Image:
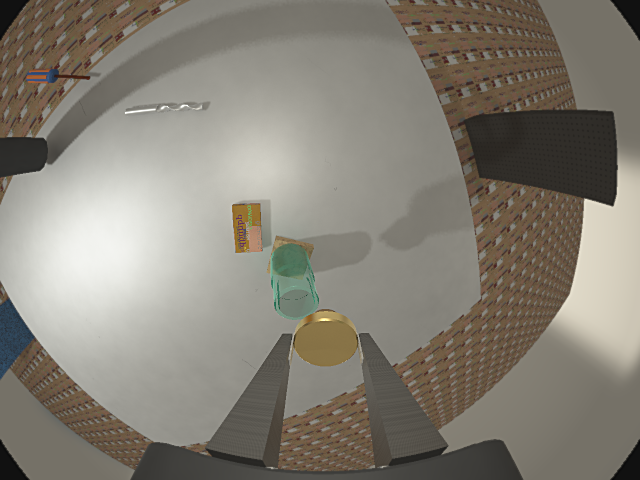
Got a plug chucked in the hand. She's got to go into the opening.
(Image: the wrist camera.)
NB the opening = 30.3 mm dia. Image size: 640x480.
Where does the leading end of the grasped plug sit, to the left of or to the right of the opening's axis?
right
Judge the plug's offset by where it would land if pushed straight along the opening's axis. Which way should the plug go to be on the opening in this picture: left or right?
left
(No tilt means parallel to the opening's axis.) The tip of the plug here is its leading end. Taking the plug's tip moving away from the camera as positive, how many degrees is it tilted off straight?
12°
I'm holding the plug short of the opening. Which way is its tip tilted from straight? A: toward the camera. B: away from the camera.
B
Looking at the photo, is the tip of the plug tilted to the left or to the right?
To the right.
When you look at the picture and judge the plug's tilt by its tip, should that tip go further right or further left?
The tip should go further left.
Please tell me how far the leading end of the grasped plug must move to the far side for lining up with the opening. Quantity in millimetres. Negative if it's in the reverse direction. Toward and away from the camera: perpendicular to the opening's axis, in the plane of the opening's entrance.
1.5
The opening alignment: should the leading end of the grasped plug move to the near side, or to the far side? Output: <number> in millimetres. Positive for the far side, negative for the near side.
1.5
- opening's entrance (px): (296, 304)
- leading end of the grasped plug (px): (325, 321)
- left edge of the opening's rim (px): (278, 307)
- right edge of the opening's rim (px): (314, 300)
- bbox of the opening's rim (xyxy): [278, 289, 315, 317]
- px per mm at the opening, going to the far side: 0.9
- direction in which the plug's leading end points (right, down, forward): [0.01, -0.26, 0.97]
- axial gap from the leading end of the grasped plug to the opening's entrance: 27.9 mm
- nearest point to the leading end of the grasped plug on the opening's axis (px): (301, 328)
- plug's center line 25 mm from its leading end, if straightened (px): (333, 348)
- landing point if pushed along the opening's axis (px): (318, 297)
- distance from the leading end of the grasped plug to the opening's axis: 18.3 mm
